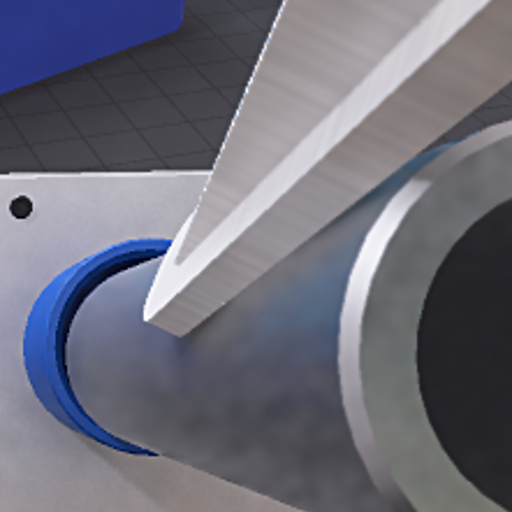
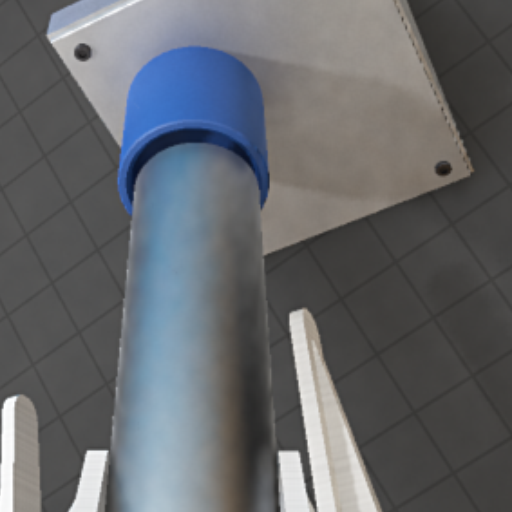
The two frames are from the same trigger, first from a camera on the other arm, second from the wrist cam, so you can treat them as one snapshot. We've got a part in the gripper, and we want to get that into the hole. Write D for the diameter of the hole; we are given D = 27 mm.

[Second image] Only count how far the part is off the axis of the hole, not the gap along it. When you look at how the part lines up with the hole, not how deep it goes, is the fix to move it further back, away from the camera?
No
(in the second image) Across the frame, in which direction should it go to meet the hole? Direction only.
left
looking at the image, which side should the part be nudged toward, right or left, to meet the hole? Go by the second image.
left
